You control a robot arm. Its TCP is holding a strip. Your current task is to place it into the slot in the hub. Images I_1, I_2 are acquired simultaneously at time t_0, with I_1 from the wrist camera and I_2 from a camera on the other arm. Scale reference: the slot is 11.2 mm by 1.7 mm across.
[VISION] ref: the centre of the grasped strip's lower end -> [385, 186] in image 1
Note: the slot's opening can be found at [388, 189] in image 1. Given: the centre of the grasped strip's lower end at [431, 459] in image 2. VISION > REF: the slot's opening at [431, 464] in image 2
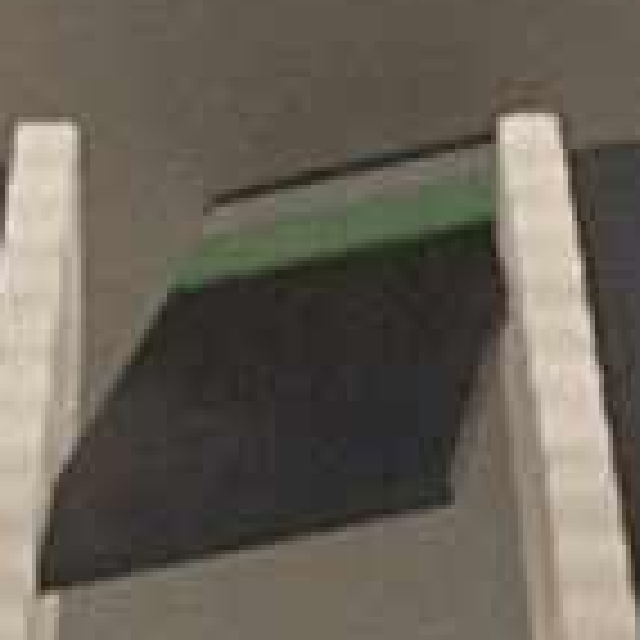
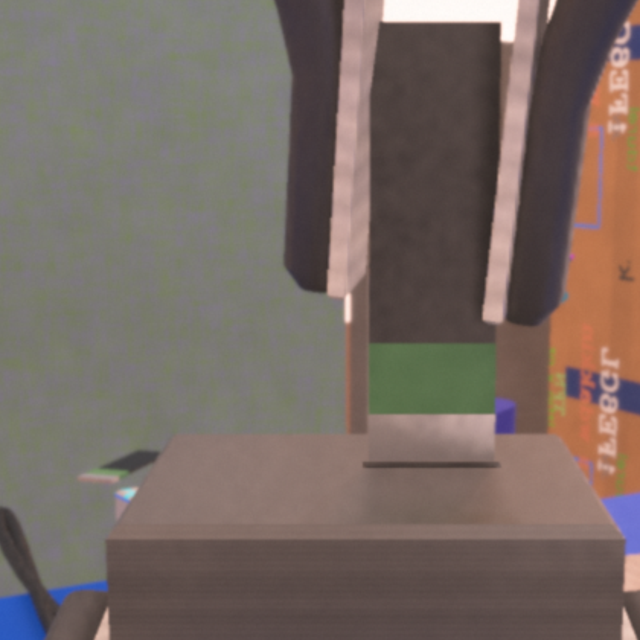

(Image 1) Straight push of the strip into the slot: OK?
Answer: Yes. It's lined up and straight, so push it straight in.
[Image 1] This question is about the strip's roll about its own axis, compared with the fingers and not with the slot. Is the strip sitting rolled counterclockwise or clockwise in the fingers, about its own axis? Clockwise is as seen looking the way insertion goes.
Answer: Counterclockwise
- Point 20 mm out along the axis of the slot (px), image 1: [313, 357]
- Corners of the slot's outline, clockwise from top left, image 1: [210, 203], [555, 123], [568, 175], [223, 254]
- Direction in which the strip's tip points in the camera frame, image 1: [0.11, -0.07, 0.99]
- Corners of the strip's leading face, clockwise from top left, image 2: [369, 457], [492, 457], [494, 460], [369, 460]
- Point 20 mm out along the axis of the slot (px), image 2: [433, 228]
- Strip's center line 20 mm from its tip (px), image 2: [433, 222]
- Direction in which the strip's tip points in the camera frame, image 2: [0.00, 0.98, 0.20]
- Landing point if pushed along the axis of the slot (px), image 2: [431, 464]
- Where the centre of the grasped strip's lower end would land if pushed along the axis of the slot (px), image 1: [386, 182]
